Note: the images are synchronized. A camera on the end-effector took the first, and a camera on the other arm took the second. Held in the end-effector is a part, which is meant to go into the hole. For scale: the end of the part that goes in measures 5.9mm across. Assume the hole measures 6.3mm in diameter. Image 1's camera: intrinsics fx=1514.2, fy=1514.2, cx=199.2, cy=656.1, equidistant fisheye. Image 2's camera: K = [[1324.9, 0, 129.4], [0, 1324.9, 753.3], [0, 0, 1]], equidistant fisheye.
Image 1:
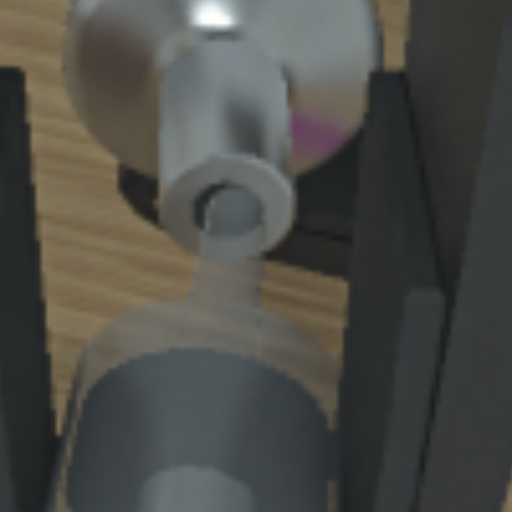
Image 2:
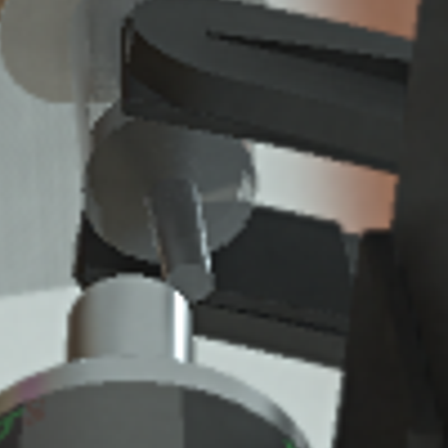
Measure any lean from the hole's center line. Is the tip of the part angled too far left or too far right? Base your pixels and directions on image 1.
Too far right

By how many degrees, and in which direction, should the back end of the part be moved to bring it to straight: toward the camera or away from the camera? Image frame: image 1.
2°, toward the camera

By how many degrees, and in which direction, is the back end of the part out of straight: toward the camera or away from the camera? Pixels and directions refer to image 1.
2°, away from the camera

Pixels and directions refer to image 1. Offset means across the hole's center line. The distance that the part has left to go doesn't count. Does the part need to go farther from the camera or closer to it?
Farther from the camera, by 6 mm.

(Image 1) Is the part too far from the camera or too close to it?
Too close to the camera, by 6 mm.

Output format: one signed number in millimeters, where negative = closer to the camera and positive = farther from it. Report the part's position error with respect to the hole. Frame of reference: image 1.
-6

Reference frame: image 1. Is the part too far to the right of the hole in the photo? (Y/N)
Y

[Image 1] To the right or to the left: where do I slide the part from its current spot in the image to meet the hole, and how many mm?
To the left, 1 mm

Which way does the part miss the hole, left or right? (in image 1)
right
